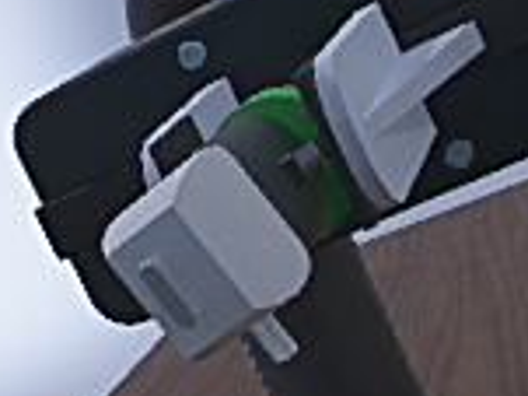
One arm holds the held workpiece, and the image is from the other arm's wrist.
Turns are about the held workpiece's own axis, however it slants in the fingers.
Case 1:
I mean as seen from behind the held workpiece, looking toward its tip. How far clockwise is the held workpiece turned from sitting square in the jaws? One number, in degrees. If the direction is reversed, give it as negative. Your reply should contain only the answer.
+13
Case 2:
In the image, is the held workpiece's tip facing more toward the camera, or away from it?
toward
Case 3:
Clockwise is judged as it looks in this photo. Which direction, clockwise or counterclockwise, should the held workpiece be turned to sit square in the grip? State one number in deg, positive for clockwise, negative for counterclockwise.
+13
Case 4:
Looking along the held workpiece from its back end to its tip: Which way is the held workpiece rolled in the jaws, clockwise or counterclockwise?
clockwise
